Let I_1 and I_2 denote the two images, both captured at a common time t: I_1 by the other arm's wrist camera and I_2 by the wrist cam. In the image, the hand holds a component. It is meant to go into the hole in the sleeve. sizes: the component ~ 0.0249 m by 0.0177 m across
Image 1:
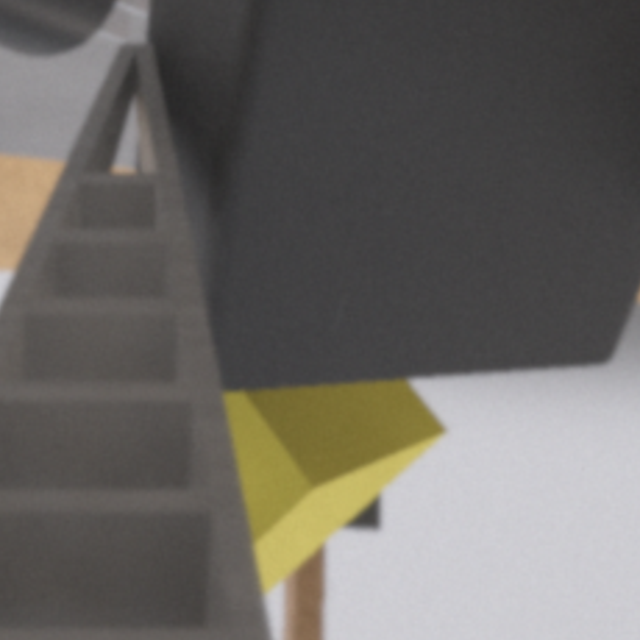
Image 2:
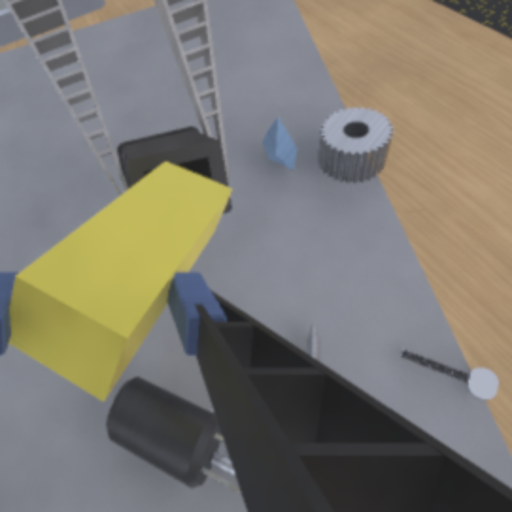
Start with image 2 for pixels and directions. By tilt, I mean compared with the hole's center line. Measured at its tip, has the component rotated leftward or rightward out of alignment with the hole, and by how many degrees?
Rightward, 27.4°

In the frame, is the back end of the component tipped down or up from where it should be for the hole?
down

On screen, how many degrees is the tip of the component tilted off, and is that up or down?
7.1°, up

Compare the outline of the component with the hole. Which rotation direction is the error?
Clockwise

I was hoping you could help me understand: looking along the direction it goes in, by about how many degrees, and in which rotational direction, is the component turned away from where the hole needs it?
30.2° clockwise

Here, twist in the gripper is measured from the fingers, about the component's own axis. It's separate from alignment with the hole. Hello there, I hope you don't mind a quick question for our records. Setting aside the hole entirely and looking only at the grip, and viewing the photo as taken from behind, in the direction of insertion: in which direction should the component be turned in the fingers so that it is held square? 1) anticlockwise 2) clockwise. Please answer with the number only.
1

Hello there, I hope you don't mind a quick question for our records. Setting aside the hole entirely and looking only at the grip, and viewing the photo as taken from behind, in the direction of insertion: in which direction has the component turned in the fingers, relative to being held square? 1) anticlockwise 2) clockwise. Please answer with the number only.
2
